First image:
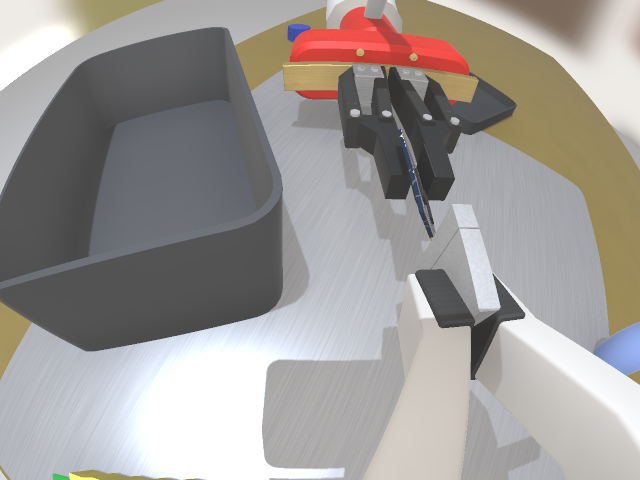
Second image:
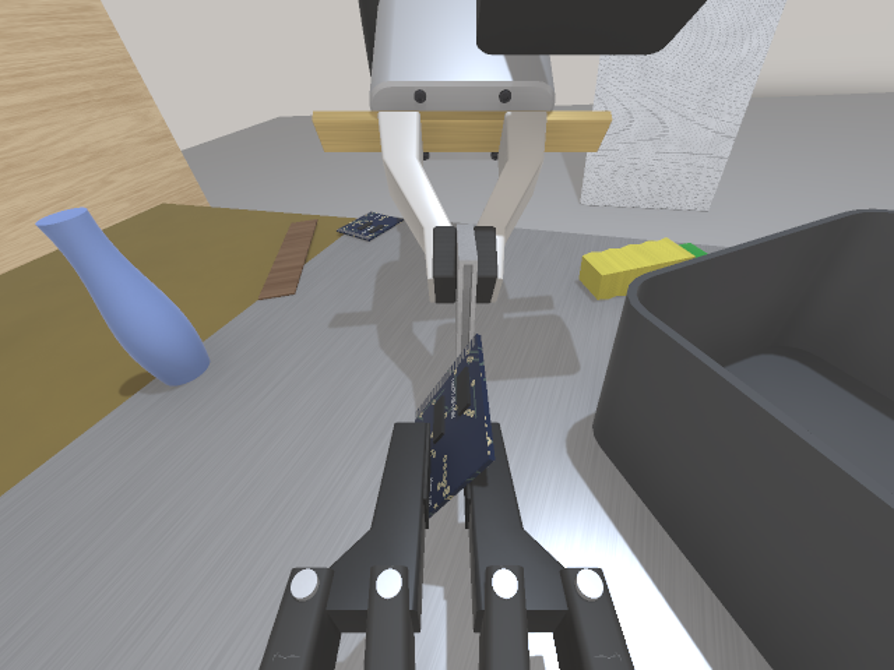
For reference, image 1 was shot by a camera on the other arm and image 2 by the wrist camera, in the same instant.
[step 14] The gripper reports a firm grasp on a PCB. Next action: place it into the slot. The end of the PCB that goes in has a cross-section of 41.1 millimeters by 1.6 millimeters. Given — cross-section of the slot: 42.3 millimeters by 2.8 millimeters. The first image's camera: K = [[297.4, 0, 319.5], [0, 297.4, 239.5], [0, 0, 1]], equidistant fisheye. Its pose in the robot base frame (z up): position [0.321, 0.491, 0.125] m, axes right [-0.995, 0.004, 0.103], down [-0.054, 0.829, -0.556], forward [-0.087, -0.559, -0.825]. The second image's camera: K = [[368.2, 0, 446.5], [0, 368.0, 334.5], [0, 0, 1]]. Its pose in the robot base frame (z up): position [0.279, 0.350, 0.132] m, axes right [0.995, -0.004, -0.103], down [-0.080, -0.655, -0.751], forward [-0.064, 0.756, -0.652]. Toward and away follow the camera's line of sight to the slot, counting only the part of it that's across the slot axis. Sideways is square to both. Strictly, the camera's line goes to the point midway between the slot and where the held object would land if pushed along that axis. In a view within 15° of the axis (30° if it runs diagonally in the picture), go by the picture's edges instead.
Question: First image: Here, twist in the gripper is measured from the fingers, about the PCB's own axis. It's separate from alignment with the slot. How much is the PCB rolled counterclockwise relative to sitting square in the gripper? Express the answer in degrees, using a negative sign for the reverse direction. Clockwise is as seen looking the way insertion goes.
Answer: -29
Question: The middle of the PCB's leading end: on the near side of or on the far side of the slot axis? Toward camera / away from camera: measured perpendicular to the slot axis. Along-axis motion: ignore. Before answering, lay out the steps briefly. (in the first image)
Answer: The first image: leading end at (433, 241), slot at (434, 249)
The second image: leading end at (445, 376), slot at (465, 322)
Let g be the gap along the axis, d the offset away from the first image's camera, and s the offset to the right in the first image
s ≈ 0.2 mm
In the first image it looks 2.8 mm out along the axis: 0.89 g - 0.46 d = 2.8
In the second image it looks 17.5 mm out along the axis: 0.6 g + 0.69 d - 0.4 s = 17.5
Solving: g = 11.3 mm, d = 15.7 mm
Answer: Far side
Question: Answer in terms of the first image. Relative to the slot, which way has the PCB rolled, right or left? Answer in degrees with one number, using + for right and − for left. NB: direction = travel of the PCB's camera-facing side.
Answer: -29
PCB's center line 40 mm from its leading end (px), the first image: (413, 165)
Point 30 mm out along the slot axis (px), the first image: (416, 178)
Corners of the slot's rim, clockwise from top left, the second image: (463, 264), (472, 264), (467, 368), (460, 368)
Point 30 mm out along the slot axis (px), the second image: (470, 388)
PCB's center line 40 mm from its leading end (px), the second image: (444, 492)
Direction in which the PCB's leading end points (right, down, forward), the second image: [0.00, -0.62, 0.78]
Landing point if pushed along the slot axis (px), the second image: (445, 353)
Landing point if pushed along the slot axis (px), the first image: (438, 269)
